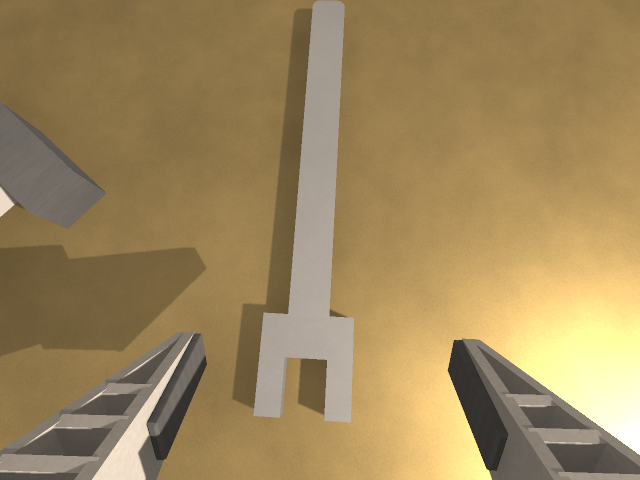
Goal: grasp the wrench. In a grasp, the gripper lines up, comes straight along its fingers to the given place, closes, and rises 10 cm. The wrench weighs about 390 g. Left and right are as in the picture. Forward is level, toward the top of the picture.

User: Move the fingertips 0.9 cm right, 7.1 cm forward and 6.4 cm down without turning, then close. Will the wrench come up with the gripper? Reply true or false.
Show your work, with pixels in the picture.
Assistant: Open fingertips: (283, 184) and (408, 186)
Their height above the table: 2.1 cm
Way in: clear.
Between the pads: nothing. They close 1.0 cm short of it.
Answer: false
